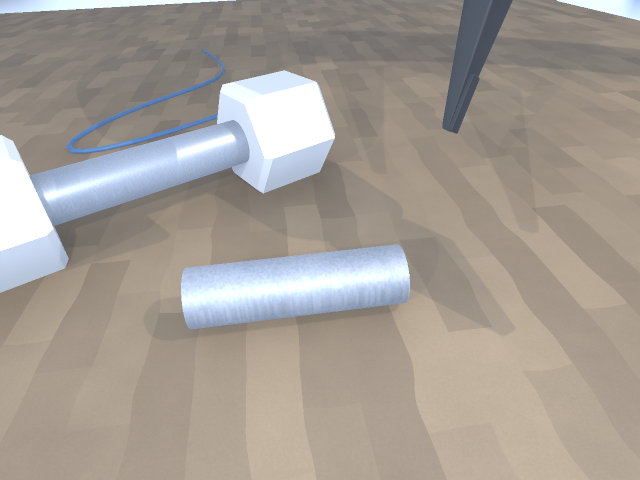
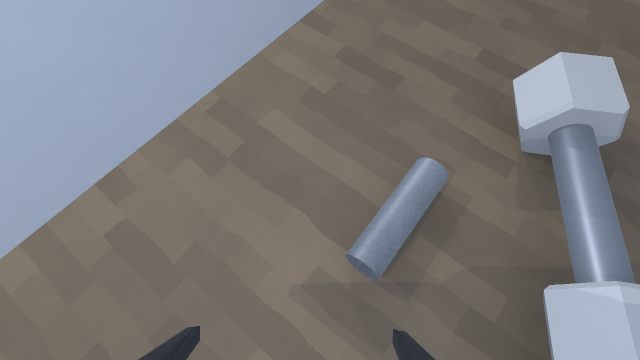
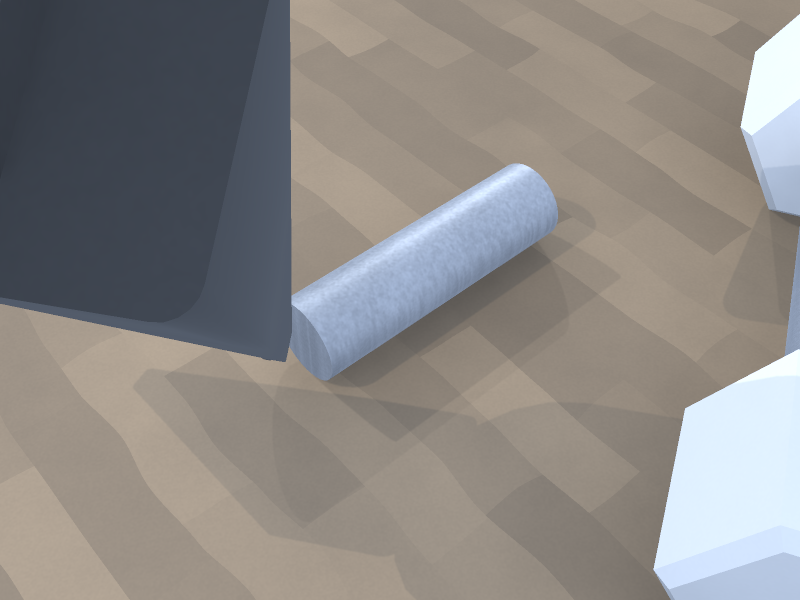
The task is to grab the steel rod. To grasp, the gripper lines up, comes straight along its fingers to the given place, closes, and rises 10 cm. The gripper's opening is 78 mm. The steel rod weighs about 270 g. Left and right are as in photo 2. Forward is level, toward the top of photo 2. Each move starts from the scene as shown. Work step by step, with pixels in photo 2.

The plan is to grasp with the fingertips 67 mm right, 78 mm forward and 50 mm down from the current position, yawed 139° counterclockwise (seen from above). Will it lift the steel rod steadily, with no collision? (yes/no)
Open fingertips: (360, 169) and (459, 243)
Their height above the table: 7 mm
Way in: clear.
The fingers overlap it by 20 mm from their tips.
Width at the pads: 23 mm
Once gripped, the pads press on it head-on.
Weight: about 270 g
Center of mass: (399, 215)
The pads can hold that.
Answer: yes

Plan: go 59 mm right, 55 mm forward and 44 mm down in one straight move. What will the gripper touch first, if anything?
Path of the gripper's tip: (296, 334) to (401, 237)
Height above the table: 57 mm to 12 mm
Nothing is in the way.
Answer: Nothing

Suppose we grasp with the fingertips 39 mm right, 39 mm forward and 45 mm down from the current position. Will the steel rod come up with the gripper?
Open fingertips: (304, 262) and (438, 264)
Their height above the table: 12 mm
Way in: clear.
The fingers overlap it by 12 mm from their tips.
They meet a corner or a slope.
That's too steep for friction to hold.
Answer: No.

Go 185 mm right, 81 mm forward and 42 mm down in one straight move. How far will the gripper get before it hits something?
Path of the gripper's tip: (296, 334) to (597, 195)
Height above the table: 57 mm to 15 mm
After 118 mm, a finger hits the dumbbell at (584, 247).
Answer: About 118 mm

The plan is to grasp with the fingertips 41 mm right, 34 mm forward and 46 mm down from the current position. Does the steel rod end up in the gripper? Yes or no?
Open fingertips: (306, 272) and (441, 274)
Their height above the table: 11 mm
Way in: clear.
The fingers overlap it by 9 mm from their tips.
They meet a corner or a slope.
That's too steep for friction to hold.
Answer: No

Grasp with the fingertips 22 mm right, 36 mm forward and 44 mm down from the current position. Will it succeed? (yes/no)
Open fingertips: (273, 266) and (408, 268)
Their height above the table: 12 mm
Way in: clear.
The fingers overlap it by 10 mm from their tips.
They only catch its edge, so the first finger pushes it aside.
Answer: no
